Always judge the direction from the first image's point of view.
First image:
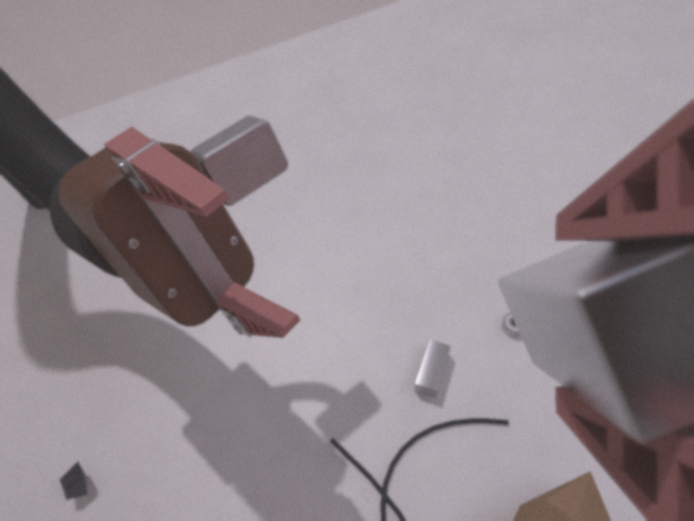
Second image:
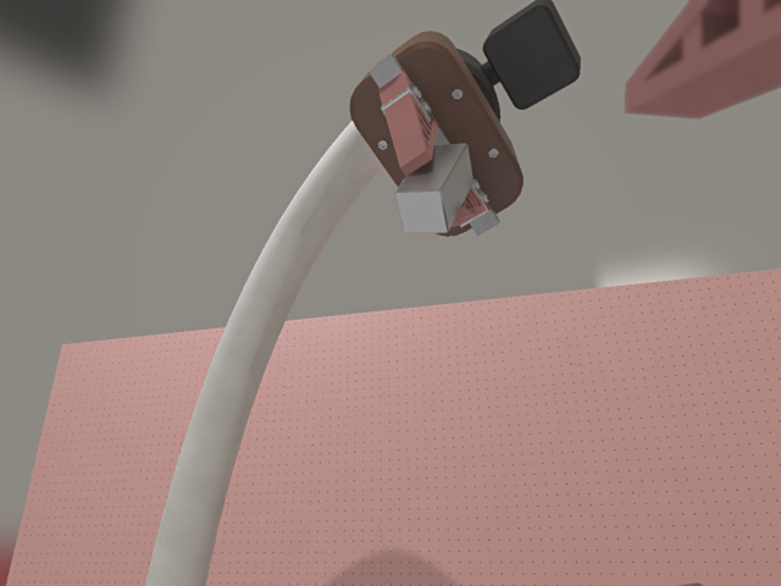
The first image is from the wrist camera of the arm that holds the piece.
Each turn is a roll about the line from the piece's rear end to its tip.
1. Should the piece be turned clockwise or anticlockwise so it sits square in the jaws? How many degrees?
23 degrees clockwise
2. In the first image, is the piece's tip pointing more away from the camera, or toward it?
away
